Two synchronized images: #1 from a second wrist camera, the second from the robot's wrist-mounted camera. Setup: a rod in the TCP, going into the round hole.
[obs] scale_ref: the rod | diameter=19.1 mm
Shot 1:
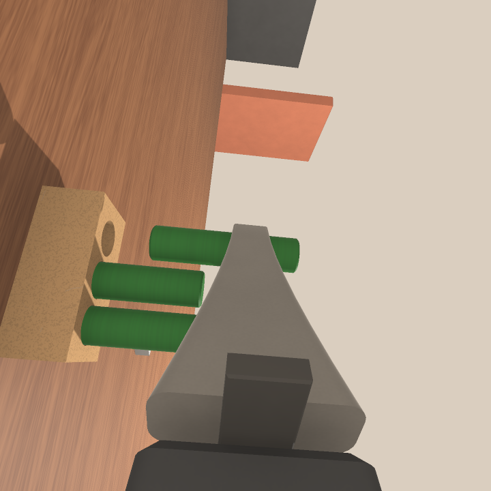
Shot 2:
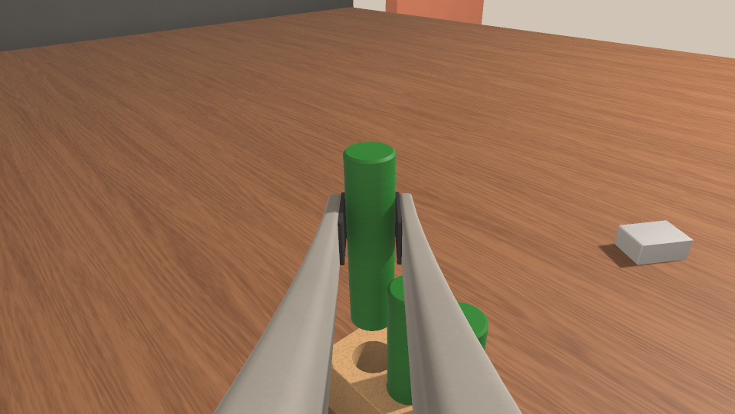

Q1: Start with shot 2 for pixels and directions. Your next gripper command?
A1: It's lined up and straight, so guide it straight in.
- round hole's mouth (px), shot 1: (108, 238)
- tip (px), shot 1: (152, 242)
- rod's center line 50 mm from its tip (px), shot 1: (245, 251)
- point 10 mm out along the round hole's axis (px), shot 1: (127, 240)
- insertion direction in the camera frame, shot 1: [-0.99, -0.10, -0.04]
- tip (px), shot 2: (372, 317)
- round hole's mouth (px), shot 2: (373, 356)
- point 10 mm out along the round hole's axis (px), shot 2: (373, 340)
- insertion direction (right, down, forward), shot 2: [0.02, 0.87, 0.49]
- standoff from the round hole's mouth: 23.8 mm
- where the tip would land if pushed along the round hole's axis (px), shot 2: (373, 356)
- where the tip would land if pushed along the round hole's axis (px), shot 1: (108, 238)
